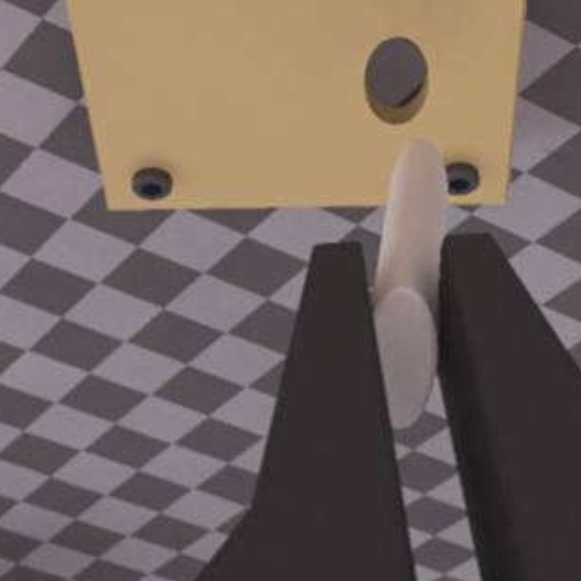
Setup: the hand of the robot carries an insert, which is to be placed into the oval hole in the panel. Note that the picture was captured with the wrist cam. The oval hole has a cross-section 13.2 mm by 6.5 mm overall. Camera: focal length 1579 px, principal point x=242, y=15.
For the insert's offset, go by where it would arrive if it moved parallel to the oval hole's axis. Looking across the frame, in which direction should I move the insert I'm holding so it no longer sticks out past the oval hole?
To the left.

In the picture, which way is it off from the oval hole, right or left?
right

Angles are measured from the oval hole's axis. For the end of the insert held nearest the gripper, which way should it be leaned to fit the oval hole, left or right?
right

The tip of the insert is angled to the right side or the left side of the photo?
It is angled to the right side.

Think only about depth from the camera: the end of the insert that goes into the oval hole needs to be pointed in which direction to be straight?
Toward the camera

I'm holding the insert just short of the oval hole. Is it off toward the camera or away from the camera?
It's off away from the camera.

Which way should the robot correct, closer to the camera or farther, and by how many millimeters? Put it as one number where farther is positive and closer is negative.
-4.1 mm

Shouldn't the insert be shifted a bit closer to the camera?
Yes
